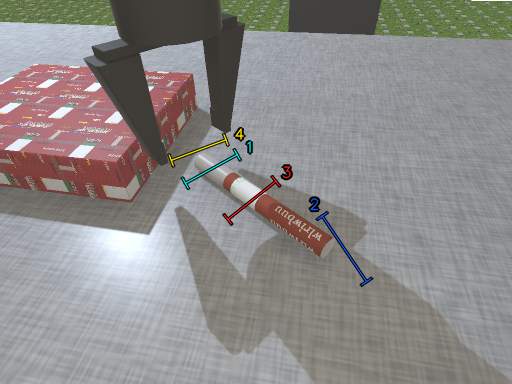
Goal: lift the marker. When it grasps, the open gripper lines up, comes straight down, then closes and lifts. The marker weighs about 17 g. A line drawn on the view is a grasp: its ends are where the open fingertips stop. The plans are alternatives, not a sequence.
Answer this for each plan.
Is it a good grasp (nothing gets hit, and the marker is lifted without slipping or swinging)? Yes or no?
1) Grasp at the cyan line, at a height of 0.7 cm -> Yes
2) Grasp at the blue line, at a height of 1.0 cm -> No
